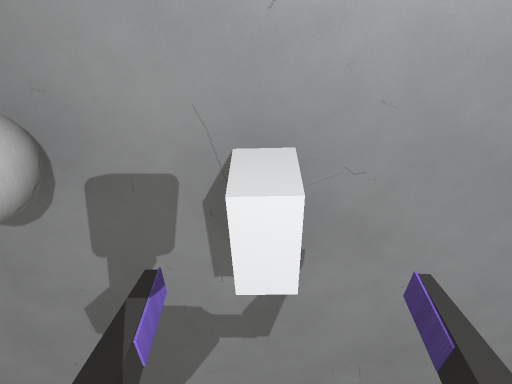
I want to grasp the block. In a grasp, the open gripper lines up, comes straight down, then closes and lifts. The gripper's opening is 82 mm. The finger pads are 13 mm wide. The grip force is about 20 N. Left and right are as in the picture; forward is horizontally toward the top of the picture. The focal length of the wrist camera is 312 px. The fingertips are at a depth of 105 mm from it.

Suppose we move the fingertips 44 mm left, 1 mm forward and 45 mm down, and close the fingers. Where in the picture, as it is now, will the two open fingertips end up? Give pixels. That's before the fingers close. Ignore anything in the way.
(91, 196) and (272, 199)

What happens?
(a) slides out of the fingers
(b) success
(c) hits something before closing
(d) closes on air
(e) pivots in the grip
c
